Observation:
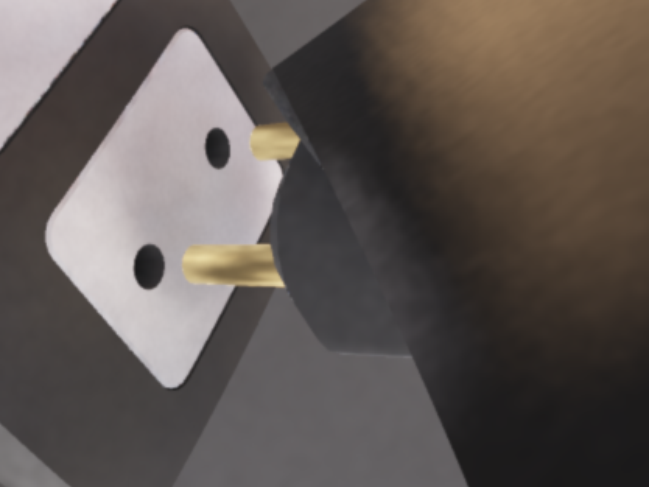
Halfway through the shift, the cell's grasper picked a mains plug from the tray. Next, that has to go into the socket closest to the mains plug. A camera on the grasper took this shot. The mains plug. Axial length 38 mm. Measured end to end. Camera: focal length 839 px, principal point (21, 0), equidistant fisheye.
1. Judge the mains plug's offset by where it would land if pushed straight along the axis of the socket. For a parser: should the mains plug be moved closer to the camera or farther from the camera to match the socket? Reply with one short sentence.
It should be moved closer to the camera.
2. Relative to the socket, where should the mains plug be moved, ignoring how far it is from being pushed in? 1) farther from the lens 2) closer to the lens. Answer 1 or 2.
2
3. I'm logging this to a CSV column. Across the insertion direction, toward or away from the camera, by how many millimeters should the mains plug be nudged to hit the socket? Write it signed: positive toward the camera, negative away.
2.3
